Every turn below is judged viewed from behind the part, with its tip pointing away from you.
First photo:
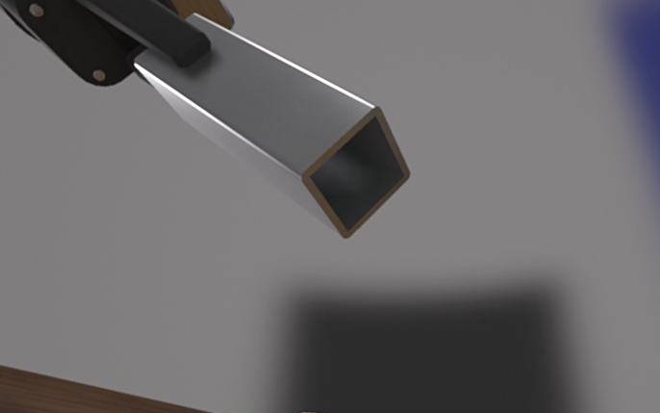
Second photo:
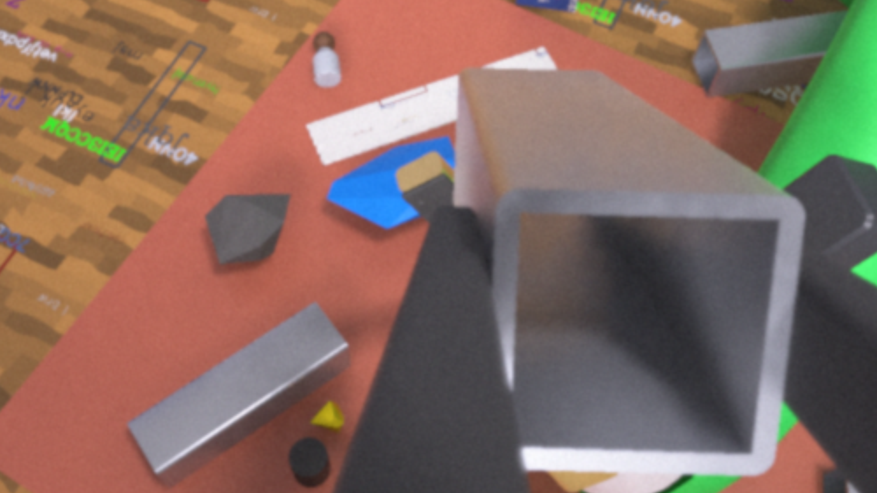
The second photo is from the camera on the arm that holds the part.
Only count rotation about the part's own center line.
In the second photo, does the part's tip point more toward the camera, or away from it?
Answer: Away
